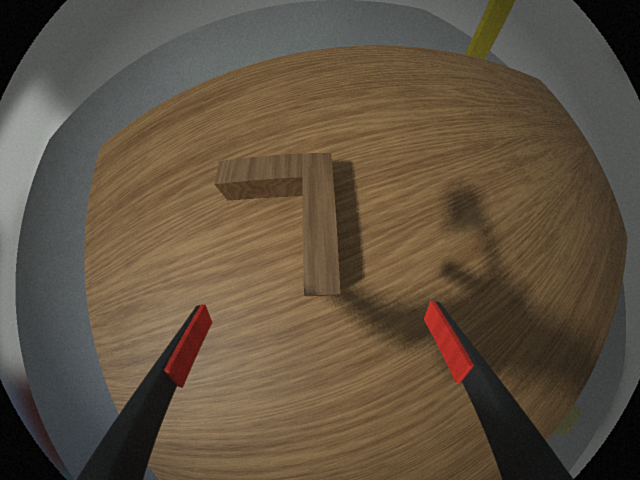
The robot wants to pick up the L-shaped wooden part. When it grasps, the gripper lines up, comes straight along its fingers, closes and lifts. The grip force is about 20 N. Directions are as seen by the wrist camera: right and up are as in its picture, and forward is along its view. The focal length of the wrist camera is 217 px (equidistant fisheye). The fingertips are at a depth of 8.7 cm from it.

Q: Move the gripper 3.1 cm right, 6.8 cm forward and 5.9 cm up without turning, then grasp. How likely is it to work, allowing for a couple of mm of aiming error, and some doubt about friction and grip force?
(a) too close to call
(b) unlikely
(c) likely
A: c

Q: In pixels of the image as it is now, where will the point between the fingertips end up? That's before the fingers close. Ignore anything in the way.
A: (361, 204)

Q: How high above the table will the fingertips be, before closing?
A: 1.8 cm
